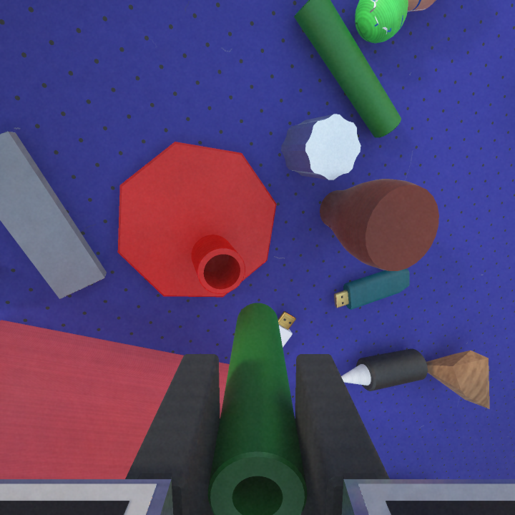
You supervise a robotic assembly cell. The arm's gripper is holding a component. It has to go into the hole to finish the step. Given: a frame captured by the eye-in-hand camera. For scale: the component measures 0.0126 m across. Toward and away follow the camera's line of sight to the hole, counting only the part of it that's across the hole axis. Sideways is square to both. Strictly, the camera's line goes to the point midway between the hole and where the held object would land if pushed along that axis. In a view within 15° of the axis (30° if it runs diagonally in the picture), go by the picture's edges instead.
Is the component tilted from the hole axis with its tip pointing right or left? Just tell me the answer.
Right
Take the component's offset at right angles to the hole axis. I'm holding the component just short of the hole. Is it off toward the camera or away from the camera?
It's off away from the camera.
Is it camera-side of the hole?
No.
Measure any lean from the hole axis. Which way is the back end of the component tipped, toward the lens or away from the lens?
Toward the lens
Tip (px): x=257, y=322
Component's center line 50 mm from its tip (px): x=257, y=448
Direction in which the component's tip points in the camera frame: [0.00, -0.18, 0.98]
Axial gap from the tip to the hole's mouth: 0.025 m
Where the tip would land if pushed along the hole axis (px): x=237, y=290
